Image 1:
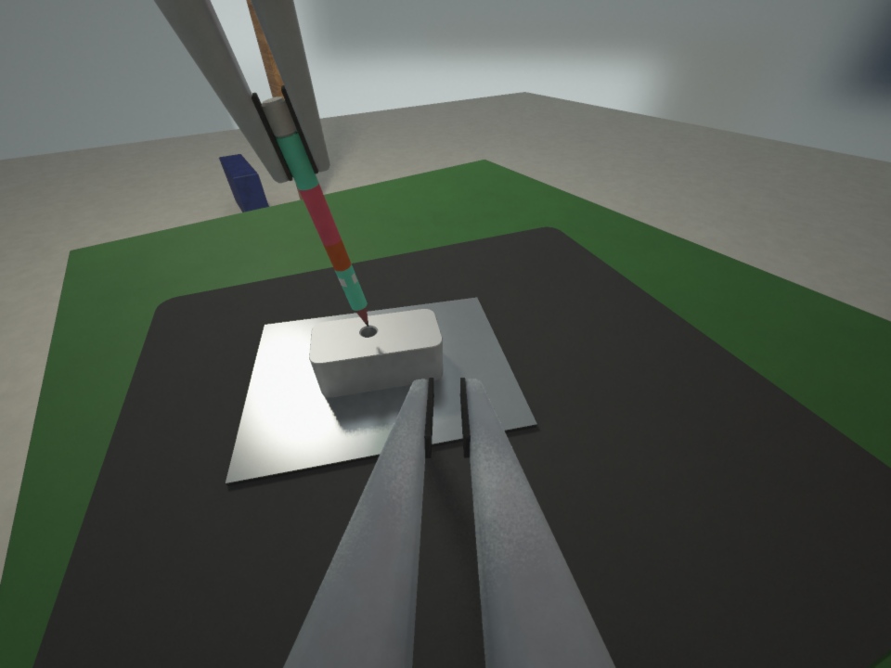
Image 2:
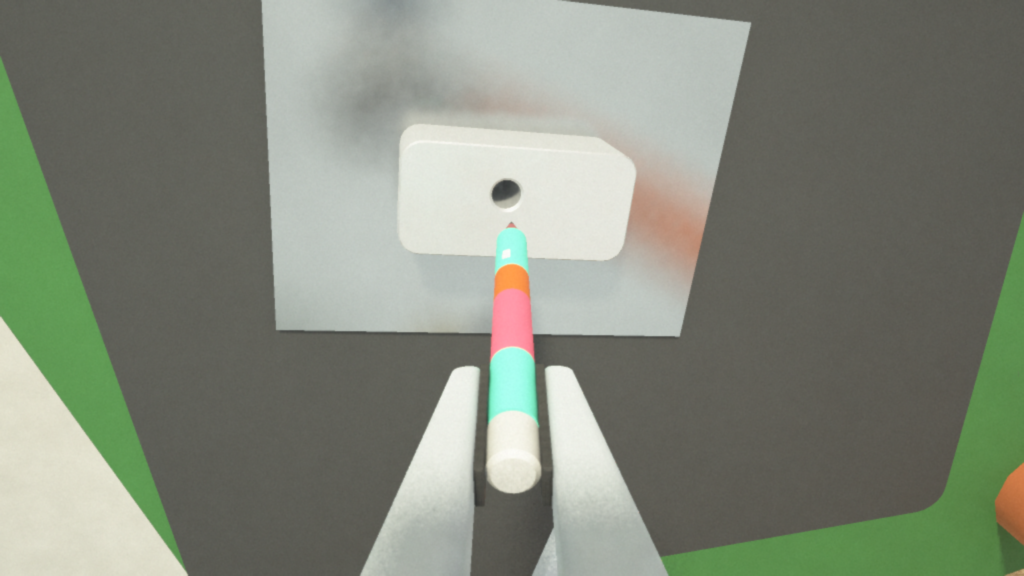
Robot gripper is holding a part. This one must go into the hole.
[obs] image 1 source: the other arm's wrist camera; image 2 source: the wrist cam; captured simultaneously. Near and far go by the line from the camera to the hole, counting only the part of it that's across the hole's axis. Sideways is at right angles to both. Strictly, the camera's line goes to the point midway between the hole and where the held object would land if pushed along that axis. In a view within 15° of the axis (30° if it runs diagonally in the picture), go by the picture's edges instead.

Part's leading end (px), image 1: (368, 326)
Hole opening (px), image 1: (368, 331)
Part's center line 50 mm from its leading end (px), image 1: (340, 261)
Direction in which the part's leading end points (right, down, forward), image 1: [0.15, 0.69, 0.71]
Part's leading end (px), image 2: (511, 222)
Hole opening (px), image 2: (506, 195)
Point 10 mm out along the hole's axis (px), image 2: (511, 203)
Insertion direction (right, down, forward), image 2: [-0.16, -0.40, 0.90]
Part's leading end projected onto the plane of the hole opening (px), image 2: (506, 214)
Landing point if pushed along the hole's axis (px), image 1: (370, 338)
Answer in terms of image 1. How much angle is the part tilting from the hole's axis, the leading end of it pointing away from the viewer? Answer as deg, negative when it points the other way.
2
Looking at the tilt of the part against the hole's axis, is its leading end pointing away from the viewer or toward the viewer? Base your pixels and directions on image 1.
Away
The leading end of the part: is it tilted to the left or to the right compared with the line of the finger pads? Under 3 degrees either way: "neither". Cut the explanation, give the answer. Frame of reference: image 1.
neither
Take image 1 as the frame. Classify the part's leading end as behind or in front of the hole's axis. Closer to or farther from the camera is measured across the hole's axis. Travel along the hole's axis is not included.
In front
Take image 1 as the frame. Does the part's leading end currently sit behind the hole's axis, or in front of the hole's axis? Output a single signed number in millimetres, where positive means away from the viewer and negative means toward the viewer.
-7.1
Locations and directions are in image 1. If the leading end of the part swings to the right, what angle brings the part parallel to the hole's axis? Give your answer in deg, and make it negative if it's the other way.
-9
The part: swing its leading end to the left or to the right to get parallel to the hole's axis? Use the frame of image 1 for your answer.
Left
